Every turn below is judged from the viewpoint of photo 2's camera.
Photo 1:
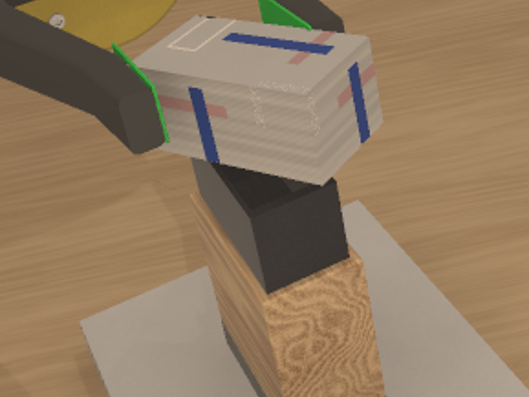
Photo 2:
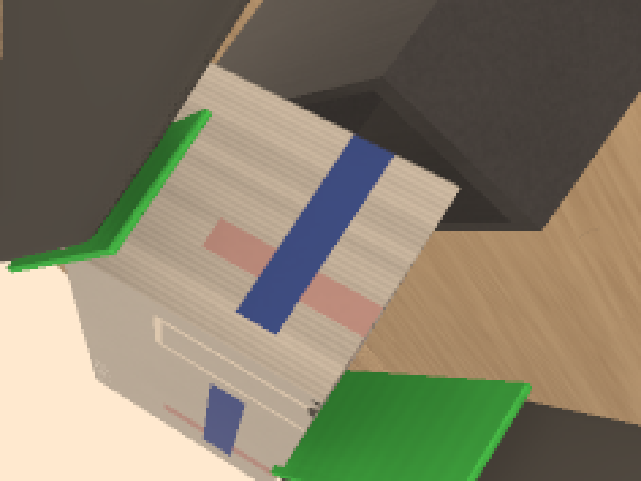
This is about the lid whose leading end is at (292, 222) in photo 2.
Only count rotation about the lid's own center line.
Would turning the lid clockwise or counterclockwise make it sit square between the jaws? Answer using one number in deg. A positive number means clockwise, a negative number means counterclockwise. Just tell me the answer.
+29.8
